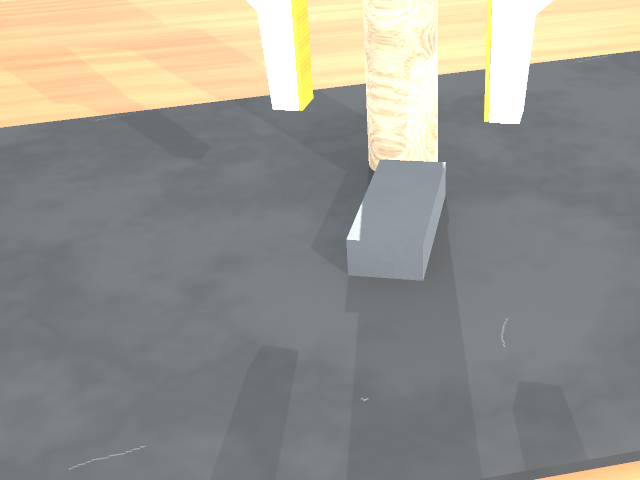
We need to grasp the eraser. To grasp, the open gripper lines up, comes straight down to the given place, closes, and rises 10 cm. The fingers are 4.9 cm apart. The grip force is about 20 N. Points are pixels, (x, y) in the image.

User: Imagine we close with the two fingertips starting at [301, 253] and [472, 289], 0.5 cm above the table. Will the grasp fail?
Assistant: Yes.
